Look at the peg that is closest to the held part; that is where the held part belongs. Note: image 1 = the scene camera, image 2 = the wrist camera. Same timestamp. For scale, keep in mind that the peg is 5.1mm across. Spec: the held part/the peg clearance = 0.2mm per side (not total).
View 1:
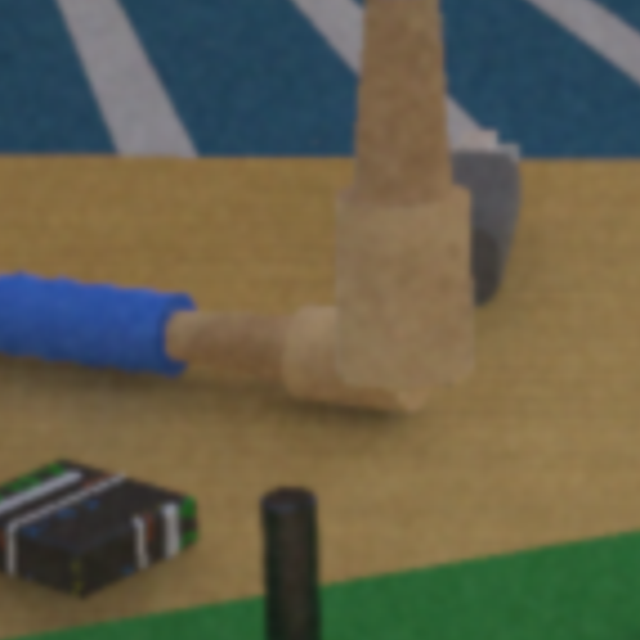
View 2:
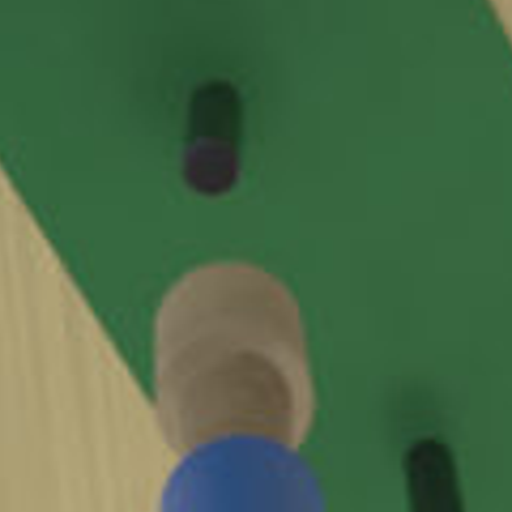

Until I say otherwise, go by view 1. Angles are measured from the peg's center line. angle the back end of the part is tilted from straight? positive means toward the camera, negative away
-2°
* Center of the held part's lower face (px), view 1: (403, 372)
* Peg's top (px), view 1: (288, 495)
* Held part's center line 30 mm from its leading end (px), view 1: (401, 28)
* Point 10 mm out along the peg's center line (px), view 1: (285, 386)
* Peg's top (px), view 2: (210, 168)
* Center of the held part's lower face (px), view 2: (228, 329)
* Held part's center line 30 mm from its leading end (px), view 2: (240, 486)
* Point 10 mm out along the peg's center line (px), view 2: (207, 203)
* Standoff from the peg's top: 11.2 mm
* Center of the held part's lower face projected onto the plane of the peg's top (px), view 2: (230, 283)
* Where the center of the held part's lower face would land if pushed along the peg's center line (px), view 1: (406, 493)
